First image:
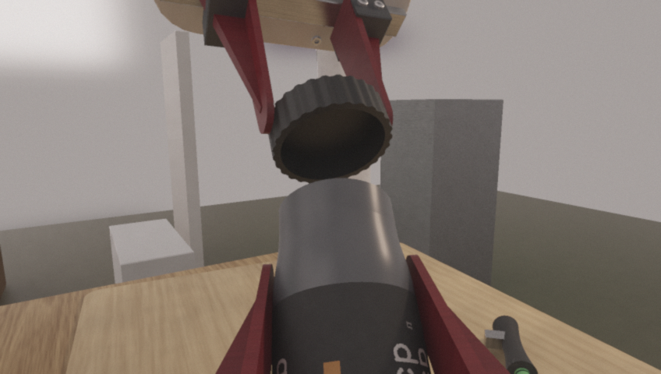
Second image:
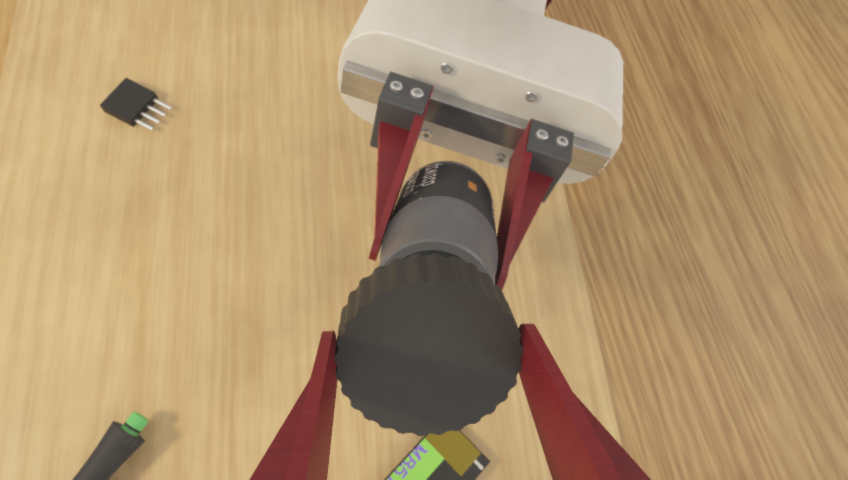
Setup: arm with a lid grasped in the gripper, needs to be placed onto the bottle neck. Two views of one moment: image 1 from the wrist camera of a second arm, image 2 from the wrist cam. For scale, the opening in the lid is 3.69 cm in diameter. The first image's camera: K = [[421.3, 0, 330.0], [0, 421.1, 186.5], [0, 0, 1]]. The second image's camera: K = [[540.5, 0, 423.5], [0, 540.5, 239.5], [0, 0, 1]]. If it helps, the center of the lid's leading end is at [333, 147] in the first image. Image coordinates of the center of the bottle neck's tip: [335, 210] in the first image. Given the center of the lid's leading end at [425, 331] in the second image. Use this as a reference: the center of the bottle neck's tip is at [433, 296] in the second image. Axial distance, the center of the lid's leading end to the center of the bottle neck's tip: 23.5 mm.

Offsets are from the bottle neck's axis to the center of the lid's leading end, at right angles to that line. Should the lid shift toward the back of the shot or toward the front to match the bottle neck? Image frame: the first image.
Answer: Toward the back

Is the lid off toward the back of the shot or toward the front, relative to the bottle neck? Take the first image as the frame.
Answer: Toward the front

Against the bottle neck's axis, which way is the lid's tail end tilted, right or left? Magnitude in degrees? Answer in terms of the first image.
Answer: left, 8°

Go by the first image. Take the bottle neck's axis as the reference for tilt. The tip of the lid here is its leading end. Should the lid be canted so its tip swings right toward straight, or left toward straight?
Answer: Left

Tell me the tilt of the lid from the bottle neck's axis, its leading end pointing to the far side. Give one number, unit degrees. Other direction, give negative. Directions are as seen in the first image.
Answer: 2

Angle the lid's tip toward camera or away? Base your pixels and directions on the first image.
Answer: toward
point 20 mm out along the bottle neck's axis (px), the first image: [330, 161]
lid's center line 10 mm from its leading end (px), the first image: [327, 126]
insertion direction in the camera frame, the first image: [0.07, 0.81, -0.58]
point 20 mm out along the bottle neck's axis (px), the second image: [428, 334]
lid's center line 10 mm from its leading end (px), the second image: [428, 355]
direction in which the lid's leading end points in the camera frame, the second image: [-0.07, -0.41, 0.91]
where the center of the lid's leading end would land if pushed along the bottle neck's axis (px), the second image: [432, 286]
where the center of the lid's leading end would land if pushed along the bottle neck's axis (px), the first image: [339, 204]
